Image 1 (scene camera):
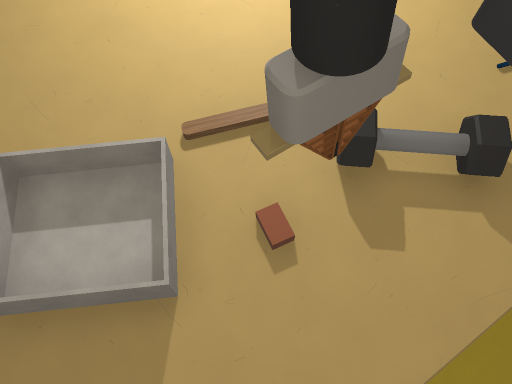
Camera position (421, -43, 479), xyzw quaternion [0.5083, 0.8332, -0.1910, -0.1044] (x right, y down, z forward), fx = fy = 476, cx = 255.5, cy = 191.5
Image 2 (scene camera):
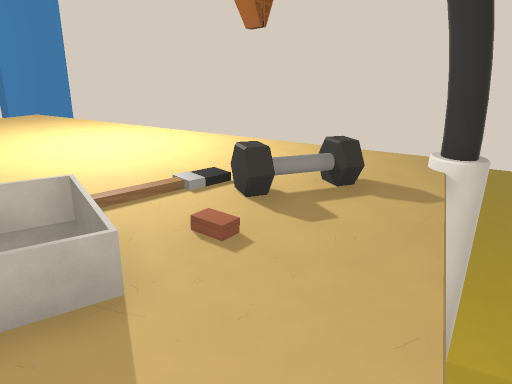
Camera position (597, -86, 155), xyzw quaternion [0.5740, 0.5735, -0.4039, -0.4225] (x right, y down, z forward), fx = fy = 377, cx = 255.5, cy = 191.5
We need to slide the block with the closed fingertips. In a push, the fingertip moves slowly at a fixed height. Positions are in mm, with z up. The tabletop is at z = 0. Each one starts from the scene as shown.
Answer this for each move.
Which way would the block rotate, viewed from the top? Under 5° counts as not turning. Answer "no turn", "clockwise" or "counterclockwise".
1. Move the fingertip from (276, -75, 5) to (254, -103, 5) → counterclockwise
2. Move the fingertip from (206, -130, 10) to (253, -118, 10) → counterclockwise
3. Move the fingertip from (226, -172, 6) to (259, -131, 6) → counterclockwise
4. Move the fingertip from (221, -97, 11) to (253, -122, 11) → counterclockwise
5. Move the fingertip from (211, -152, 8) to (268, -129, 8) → counterclockwise
